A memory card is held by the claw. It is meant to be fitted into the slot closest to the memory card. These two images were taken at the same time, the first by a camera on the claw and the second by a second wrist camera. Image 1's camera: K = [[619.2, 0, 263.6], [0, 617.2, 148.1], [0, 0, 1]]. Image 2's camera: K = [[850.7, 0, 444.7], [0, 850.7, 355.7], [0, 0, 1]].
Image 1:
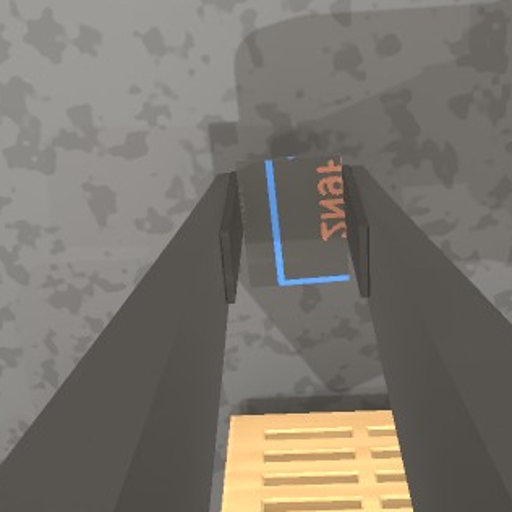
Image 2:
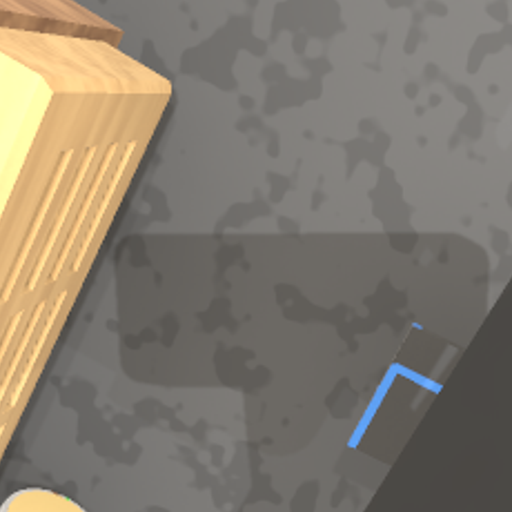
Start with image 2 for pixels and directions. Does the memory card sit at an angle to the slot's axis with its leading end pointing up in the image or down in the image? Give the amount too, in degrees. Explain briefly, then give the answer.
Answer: Leading end at [379, 384]
10 mm back along its center line: [432, 410]
If it were straight, that would be at [431, 413]
The difference has a component of 3.2 px up in the image
At about 5.96 px/mm, that's 3.2 / 5.96 = 0.5 mm
Its tail end leans asin(0.5 / 10) = 3° that way, so its leading end points down in the image
Answer: 3° down
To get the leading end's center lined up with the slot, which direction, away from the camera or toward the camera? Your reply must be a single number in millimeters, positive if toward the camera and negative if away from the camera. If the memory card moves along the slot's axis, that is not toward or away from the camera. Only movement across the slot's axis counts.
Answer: 0.2
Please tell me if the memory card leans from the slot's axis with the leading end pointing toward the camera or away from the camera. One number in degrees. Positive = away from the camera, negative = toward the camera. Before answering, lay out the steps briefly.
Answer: If it were straight, the memory card would be seen about 94° from end-on
It's seen about 96° from end-on
Its tail end leans 96 - 94 = 2° away from the camera, so its leading end points toward the camera
Answer: -2
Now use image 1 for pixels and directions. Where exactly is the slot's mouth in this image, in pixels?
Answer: [309, 455]
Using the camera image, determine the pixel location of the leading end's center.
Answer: [299, 282]
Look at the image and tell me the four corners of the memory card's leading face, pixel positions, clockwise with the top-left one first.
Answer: [250, 284], [348, 276], [349, 280], [250, 288]
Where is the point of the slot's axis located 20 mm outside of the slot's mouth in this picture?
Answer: [306, 396]
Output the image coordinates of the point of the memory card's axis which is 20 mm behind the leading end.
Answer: [292, 206]
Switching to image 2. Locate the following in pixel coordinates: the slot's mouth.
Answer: [80, 215]
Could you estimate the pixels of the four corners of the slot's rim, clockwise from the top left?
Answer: [108, 147], [114, 146], [55, 278], [47, 281]
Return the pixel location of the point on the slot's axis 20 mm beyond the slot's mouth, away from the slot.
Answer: [193, 279]
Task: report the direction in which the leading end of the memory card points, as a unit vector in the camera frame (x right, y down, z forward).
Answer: [-0.88, -0.45, -0.16]
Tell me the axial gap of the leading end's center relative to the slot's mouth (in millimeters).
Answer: 54.7
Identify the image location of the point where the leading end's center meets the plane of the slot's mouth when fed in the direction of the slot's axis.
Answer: [81, 214]
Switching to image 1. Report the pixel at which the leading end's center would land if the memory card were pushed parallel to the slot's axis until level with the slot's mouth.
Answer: [309, 454]
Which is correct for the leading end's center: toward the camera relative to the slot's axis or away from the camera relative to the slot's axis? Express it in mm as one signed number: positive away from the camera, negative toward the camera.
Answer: 0.2
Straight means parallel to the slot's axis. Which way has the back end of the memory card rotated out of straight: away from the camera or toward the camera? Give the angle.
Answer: Away from the camera, 3°
